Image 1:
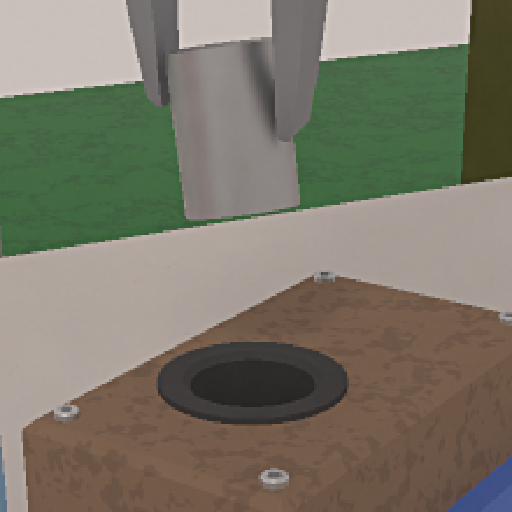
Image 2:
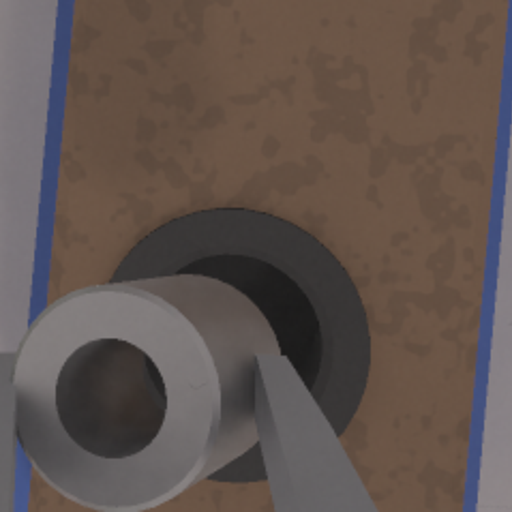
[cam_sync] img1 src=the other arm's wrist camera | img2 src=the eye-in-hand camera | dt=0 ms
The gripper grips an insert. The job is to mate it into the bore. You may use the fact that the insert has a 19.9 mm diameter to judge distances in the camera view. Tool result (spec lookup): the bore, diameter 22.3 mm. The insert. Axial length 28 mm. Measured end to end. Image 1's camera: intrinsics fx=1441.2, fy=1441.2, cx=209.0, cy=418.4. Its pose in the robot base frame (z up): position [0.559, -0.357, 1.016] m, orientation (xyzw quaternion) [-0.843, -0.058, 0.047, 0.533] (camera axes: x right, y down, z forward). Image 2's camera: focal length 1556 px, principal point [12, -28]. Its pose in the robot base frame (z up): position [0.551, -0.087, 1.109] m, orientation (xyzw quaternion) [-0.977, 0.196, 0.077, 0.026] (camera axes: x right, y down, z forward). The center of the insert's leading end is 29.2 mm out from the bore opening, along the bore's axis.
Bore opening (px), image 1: [252, 377]
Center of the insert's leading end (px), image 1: [243, 210]
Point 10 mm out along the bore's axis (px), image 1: [252, 325]
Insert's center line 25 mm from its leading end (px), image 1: [224, 62]
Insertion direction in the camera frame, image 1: [0.02, 0.90, 0.43]
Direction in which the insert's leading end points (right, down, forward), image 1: [0.13, 0.97, 0.22]
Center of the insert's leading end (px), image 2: [189, 369]
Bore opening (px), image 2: [231, 345]
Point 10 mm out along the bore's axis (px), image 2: [229, 364]
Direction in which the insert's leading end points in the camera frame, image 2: [0.36, 0.15, 0.92]
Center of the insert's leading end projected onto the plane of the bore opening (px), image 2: [201, 315]
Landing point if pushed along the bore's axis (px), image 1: [244, 366]
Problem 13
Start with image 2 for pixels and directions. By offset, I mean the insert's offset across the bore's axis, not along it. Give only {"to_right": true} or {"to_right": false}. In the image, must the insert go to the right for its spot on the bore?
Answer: {"to_right": true}
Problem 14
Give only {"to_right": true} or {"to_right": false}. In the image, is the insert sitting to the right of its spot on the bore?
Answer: {"to_right": false}
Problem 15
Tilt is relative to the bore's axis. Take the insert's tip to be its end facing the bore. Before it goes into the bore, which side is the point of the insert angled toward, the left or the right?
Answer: It's angled toward the right.
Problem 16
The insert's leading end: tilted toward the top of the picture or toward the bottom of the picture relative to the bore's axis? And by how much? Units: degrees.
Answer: Down, 7.3 degrees
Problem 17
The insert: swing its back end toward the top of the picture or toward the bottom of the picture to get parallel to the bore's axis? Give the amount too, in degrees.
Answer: Down, 7.3 degrees
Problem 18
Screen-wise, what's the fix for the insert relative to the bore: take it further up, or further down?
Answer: Take it further down on the screen.
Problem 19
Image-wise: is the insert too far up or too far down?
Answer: Too far up
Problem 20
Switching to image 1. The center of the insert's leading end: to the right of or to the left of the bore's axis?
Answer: Left
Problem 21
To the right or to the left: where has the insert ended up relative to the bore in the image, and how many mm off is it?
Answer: To the left, 1.4 mm
